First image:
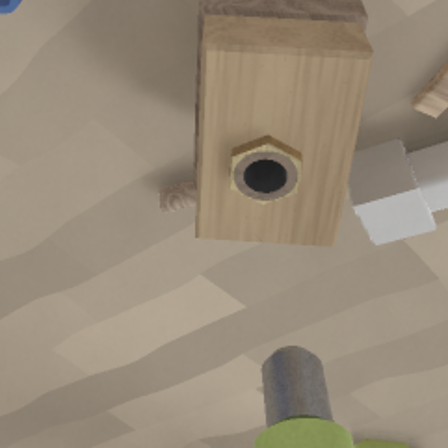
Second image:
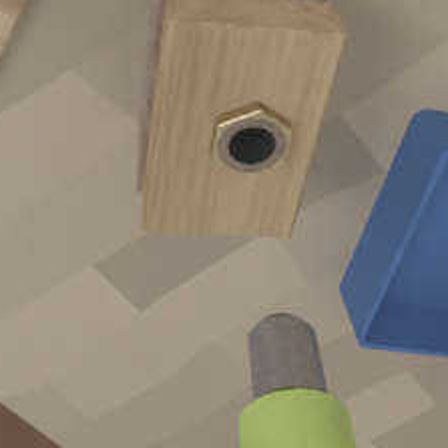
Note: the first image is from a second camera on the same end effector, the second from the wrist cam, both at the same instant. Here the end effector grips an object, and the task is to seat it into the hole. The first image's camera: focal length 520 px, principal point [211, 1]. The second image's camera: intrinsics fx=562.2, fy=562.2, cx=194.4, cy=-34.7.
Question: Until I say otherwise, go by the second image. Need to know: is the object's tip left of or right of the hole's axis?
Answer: left
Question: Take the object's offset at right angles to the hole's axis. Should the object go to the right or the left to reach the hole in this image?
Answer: The right
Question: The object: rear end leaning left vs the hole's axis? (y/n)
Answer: yes
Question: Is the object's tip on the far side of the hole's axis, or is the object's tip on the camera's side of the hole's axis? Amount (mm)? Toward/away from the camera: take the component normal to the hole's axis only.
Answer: camera's side, 2.4 mm
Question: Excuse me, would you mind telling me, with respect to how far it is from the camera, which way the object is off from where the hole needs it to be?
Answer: Too near the camera
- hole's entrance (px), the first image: [265, 176]
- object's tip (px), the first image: [290, 359]
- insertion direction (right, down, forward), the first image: [0.04, -0.42, 0.91]
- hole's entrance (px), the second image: [252, 146]
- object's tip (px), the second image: [280, 328]
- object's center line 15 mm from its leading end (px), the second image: [295, 429]
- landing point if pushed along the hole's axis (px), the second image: [242, 140]
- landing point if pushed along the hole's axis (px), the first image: [274, 181]
